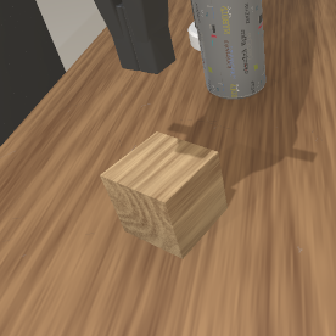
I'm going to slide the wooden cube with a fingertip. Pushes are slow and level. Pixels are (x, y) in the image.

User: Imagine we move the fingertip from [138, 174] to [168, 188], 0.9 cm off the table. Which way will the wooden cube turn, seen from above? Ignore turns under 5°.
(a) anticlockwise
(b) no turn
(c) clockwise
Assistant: c
